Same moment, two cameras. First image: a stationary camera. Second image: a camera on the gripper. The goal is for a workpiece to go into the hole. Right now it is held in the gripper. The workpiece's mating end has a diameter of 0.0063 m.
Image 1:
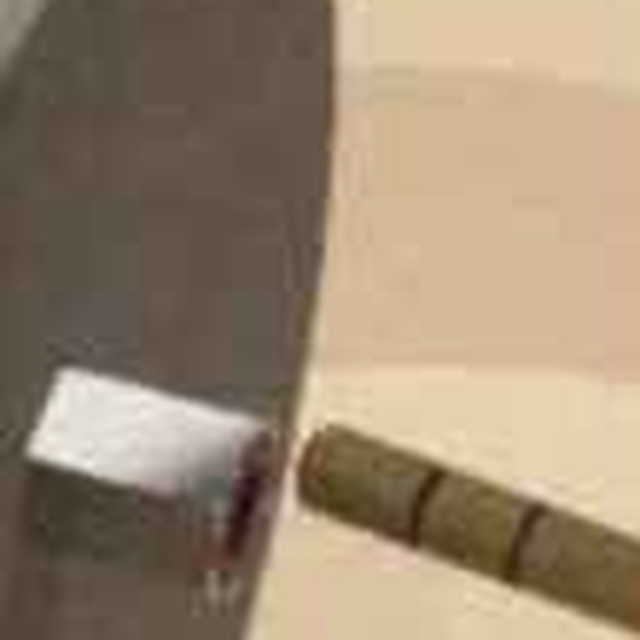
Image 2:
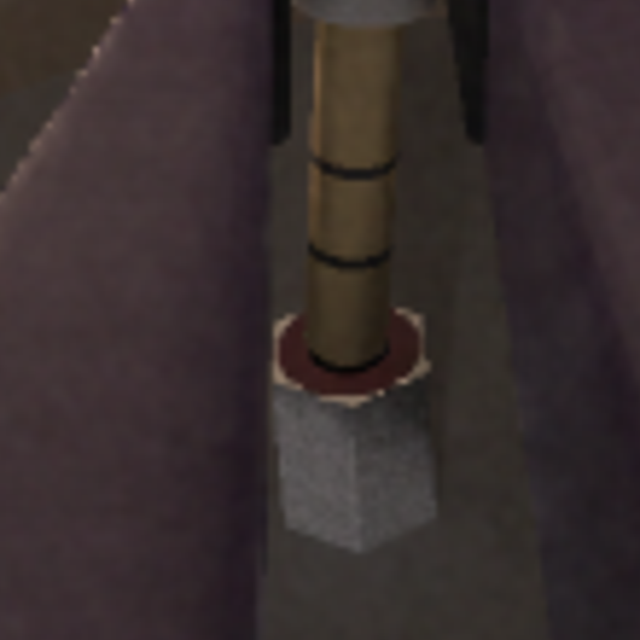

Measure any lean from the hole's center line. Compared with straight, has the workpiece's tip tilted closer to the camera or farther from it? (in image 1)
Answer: Farther from the camera.

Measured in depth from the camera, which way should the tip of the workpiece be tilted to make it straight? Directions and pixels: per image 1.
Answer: Toward the camera

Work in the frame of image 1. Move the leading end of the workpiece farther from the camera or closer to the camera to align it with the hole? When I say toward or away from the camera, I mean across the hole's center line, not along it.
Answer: farther

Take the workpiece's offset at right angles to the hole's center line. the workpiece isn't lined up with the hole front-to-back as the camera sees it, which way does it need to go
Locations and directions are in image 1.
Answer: back, away from the camera

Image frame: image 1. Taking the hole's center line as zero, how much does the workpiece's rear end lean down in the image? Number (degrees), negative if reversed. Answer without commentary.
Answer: 4.4

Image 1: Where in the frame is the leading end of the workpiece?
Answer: (307, 461)

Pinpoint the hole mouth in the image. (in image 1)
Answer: (243, 510)

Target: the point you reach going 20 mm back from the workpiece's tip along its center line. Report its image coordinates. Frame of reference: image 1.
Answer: (571, 561)

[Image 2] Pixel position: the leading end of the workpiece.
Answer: (345, 347)

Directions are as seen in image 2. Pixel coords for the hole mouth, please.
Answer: (348, 347)

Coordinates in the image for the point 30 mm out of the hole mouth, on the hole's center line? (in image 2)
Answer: (323, 11)

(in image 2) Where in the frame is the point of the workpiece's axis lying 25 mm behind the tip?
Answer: (359, 53)

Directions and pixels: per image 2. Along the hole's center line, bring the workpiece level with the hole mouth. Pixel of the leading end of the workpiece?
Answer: (348, 391)

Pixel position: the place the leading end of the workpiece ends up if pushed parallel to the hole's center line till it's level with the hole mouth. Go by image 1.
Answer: (252, 445)
